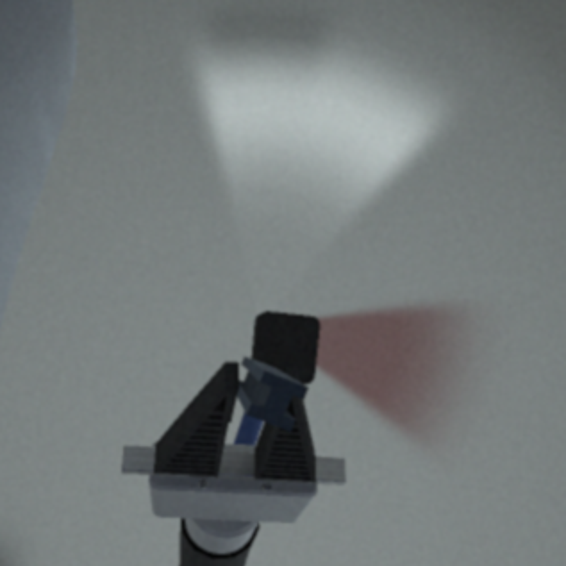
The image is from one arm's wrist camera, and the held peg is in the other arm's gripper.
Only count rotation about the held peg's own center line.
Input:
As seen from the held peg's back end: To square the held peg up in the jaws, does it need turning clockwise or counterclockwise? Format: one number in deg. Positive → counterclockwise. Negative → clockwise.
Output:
-16
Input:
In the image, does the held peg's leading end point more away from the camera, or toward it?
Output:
Toward
